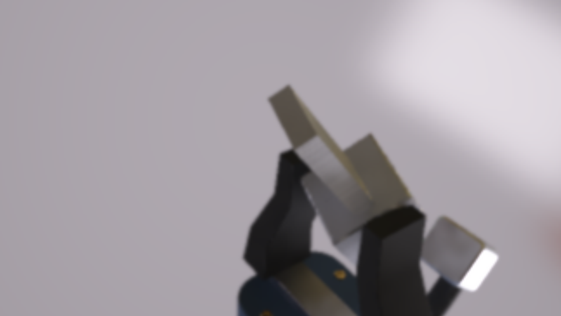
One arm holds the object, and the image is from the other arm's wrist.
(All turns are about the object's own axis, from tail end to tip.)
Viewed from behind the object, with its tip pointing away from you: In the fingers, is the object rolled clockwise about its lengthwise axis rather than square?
no
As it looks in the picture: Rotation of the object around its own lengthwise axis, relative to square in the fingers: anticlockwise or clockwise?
clockwise
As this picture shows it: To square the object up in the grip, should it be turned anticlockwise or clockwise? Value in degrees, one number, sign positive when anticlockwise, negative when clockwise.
18
